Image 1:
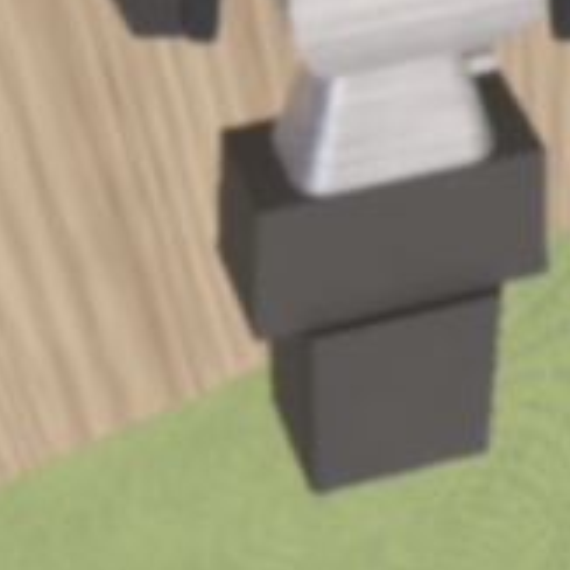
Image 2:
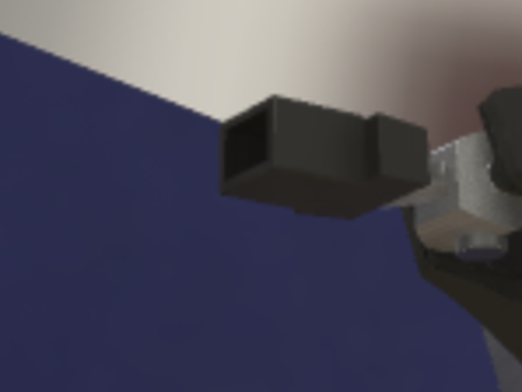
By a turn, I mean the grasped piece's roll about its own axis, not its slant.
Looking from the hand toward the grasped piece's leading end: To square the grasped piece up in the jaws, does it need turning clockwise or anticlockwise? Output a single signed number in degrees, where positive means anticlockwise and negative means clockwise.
-18
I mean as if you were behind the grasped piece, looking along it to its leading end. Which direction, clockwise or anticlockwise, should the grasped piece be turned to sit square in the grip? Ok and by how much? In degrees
18 deg clockwise
